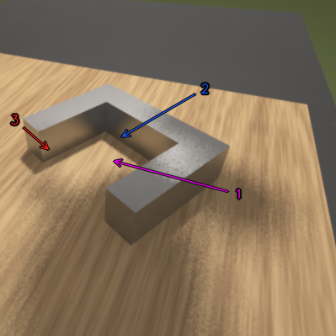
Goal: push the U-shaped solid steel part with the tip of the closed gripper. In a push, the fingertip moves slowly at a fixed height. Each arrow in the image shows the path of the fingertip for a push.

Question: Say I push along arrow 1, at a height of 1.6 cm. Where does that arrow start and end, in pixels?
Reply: From [227, 191] to [114, 161]

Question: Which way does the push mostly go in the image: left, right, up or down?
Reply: left

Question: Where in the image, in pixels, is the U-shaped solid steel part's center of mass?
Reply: [126, 142]

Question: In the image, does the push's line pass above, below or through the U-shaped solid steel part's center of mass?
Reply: Below it

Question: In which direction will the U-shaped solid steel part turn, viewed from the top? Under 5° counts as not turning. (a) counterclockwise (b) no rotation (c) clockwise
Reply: c
